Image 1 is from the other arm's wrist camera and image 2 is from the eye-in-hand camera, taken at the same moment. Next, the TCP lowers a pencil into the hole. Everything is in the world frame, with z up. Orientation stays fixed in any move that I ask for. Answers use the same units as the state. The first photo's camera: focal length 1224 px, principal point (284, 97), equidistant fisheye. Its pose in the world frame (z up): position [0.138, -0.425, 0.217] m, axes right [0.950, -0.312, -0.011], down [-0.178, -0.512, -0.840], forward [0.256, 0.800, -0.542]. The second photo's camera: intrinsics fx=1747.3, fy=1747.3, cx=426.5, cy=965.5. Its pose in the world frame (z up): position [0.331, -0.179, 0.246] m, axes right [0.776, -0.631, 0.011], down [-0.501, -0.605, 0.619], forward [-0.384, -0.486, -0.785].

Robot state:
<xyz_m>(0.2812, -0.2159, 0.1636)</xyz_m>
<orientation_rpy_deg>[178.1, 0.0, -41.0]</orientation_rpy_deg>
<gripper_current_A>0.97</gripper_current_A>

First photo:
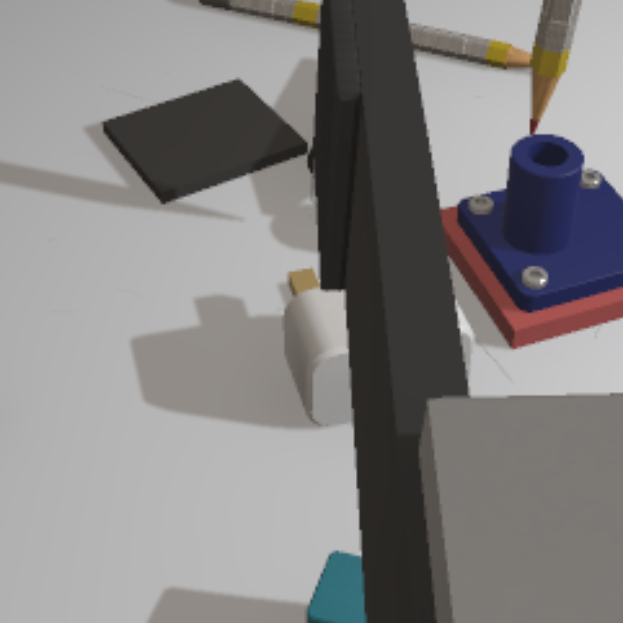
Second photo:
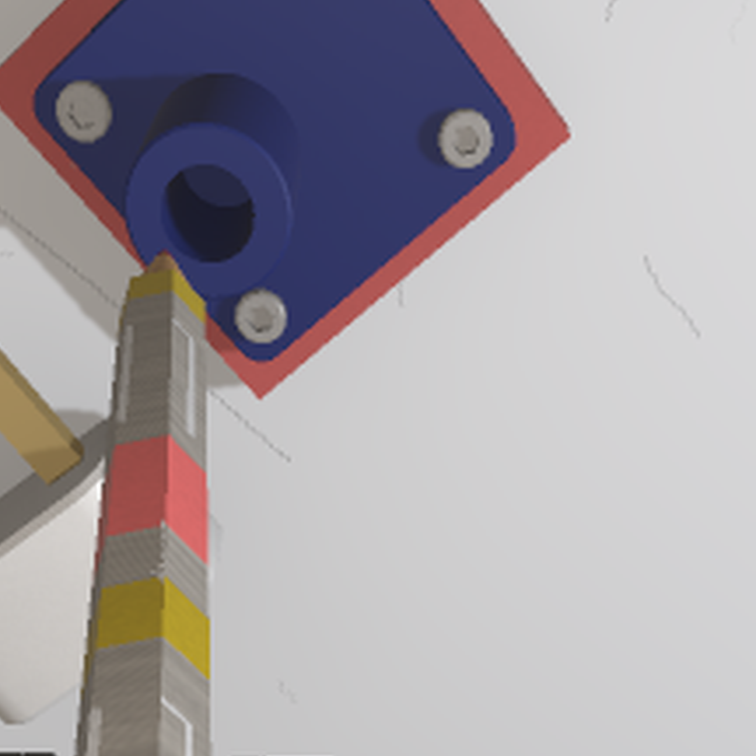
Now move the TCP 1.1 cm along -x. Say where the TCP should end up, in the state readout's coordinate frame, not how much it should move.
(0.2702, -0.2159, 0.1636)
